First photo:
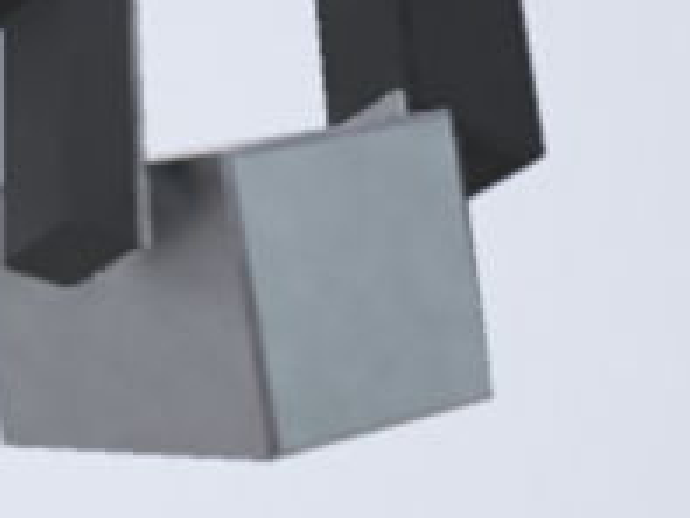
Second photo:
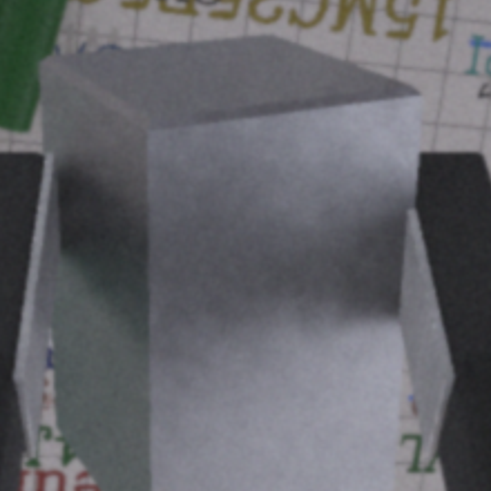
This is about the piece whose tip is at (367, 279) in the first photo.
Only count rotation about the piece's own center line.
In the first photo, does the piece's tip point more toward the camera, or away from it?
Toward
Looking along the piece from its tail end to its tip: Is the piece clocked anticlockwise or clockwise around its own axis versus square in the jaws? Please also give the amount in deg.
Clockwise, 25°
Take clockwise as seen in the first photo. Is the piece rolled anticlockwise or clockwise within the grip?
Anticlockwise
